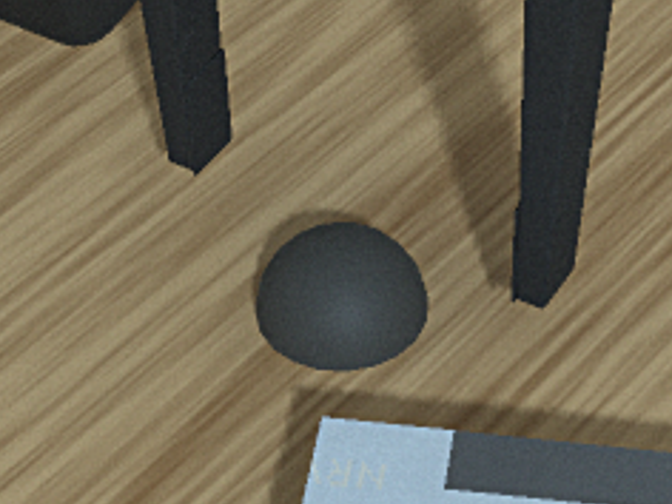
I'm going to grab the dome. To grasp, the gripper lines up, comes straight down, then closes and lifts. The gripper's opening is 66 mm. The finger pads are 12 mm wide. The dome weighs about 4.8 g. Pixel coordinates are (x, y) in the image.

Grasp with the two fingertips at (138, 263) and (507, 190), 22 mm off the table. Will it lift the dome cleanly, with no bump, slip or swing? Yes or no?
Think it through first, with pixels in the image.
Way in: clear.
Between the pads: nothing. They close 7 mm short of it.
Answer: No
